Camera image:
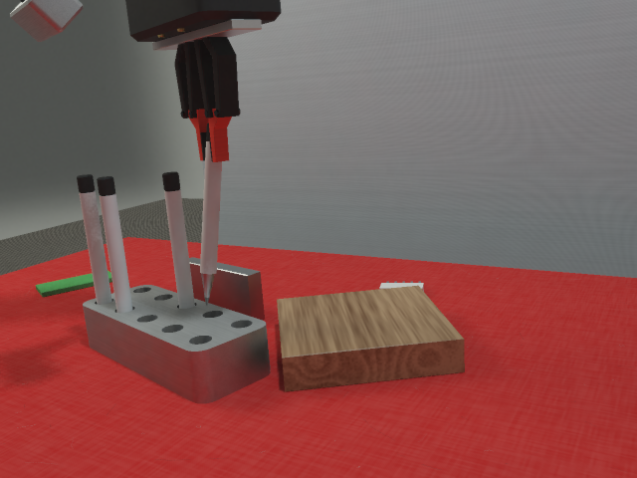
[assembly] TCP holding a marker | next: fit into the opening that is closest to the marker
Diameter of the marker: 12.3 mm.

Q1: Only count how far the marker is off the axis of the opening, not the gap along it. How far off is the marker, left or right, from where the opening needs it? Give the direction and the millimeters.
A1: 3.8 mm left
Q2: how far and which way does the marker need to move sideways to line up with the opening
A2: 3.8 mm right
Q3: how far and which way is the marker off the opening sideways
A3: 3.8 mm left
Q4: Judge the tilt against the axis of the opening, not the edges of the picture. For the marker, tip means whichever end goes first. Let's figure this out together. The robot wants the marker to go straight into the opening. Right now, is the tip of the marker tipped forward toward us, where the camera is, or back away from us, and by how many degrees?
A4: Forward toward us, 4 degrees.
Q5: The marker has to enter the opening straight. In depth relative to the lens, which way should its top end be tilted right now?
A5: Toward the lens
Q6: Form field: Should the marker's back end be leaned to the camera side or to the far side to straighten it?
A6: The back end should be leaned 4° to the camera side.
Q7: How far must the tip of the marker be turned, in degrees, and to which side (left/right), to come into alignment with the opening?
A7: 9 degrees, right
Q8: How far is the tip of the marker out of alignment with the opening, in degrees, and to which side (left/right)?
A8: 9 degrees, left
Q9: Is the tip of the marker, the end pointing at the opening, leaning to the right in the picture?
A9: No
